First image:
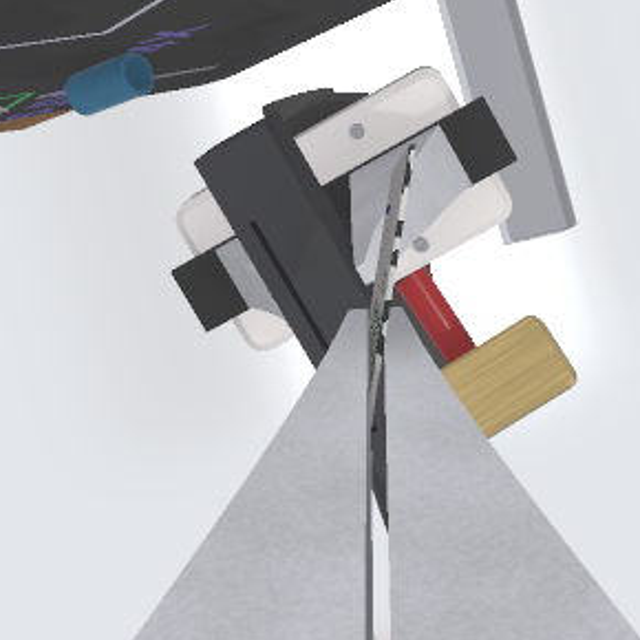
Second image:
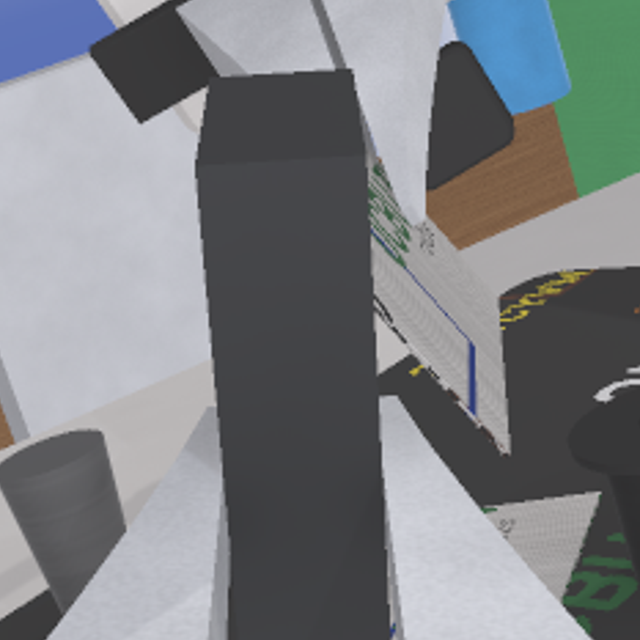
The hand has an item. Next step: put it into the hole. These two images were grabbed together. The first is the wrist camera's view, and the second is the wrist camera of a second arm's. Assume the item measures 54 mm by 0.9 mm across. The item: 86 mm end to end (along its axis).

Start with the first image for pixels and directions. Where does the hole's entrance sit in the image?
[314, 327]
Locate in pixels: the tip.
[373, 301]
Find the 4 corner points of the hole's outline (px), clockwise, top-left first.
[251, 226], [256, 223], [375, 426], [370, 429]
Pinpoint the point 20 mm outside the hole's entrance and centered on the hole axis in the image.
[309, 351]
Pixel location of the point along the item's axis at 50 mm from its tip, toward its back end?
[378, 317]
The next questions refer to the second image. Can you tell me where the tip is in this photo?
[383, 316]
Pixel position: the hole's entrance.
[268, 354]
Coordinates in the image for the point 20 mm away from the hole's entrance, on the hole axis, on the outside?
[269, 296]
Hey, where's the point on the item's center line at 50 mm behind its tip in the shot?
[397, 236]
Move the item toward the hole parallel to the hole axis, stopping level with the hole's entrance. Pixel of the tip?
[389, 358]
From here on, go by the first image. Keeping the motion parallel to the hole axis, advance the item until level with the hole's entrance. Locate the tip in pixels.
[374, 287]
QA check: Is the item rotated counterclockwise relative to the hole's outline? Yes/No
No
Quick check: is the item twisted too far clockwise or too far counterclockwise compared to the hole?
clockwise
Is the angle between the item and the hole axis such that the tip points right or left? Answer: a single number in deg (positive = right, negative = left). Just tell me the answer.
-1.2
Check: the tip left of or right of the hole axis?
Right
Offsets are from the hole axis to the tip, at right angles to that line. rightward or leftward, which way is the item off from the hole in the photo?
rightward
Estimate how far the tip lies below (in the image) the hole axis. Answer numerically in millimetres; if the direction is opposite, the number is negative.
-9
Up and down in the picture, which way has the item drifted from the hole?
Up
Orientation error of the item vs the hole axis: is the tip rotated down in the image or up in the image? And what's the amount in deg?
Down, 9.5°
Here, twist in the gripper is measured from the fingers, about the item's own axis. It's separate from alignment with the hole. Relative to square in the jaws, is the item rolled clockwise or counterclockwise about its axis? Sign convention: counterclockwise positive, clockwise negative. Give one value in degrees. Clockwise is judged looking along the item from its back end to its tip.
-11.9
